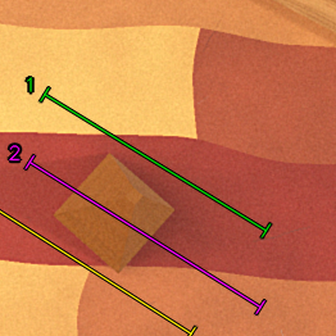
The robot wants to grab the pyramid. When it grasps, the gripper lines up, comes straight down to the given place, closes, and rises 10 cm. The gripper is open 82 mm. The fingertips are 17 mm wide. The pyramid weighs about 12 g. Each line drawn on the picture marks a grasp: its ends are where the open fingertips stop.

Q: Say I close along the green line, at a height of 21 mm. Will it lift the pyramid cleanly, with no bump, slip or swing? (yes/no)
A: no
